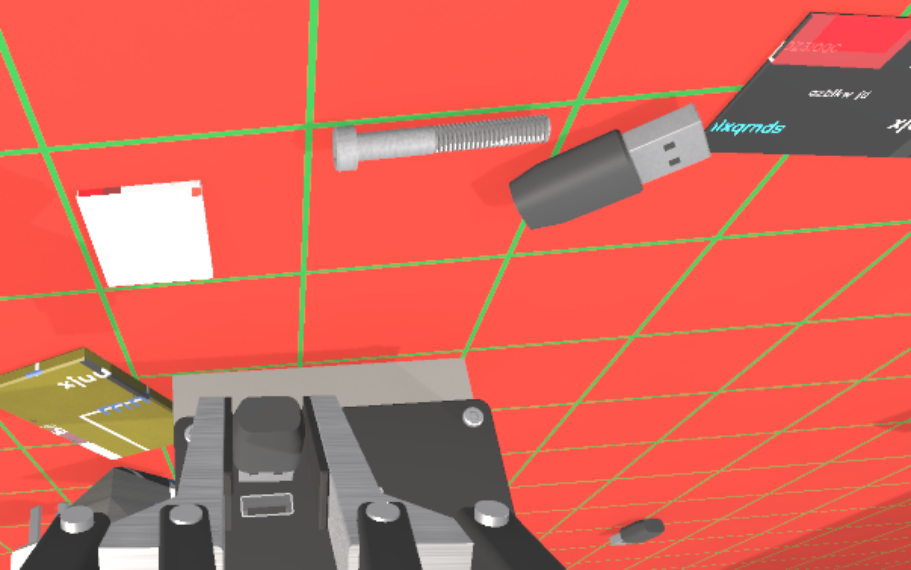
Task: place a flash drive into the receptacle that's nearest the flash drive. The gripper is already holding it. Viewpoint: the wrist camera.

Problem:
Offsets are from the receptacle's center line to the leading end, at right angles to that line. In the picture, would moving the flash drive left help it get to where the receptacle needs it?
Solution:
No

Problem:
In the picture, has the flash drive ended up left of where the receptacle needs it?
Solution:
Yes

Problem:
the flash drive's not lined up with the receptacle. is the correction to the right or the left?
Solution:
to the right

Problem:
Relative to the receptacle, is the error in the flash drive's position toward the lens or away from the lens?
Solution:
Away from the lens

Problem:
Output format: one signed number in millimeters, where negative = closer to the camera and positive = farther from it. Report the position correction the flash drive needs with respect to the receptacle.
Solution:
-1.1

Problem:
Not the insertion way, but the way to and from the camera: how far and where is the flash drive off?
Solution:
1.1 mm too far from the camera

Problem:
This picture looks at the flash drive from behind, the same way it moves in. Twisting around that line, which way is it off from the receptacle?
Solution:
Clockwise.
